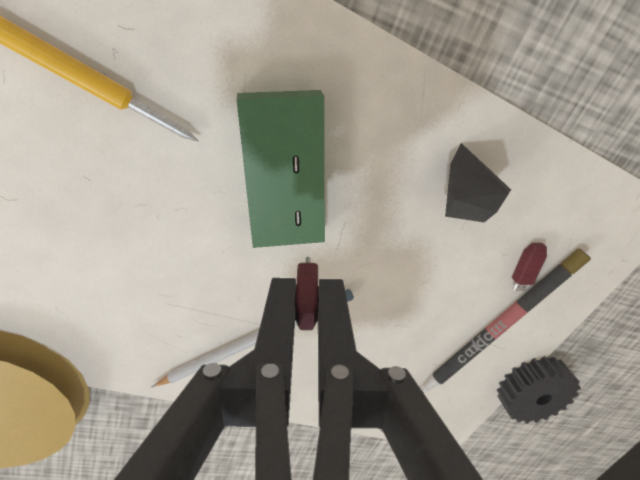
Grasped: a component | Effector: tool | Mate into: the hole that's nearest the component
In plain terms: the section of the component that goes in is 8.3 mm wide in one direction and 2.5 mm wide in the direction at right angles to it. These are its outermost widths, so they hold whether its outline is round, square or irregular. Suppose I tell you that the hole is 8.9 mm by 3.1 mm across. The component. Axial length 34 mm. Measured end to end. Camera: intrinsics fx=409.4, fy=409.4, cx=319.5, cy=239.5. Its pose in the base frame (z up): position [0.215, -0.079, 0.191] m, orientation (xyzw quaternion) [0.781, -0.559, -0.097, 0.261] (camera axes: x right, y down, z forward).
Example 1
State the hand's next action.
Swing the component's rear end 7° right, pivoting on its tip. Turn it 3° counterclockwise, as seen from its rear end. Then guide it straight in.
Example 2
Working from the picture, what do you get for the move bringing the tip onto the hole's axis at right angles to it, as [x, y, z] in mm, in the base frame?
[-0.2, 0.1, 0.0]
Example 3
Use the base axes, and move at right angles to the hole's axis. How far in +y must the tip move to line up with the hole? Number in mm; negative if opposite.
0.1
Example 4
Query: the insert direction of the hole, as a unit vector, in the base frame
[0.00, 0.00, -1.00]
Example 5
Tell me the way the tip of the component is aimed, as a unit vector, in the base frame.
[0.05, -0.12, -0.99]
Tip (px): x=307, y=264
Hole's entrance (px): x=298, y=218
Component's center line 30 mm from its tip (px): x=306, y=313
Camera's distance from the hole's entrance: 20.4 cm
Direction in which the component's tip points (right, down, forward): [-0.01, -0.52, 0.85]
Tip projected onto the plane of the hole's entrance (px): x=298, y=218
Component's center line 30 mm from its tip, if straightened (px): x=317, y=313
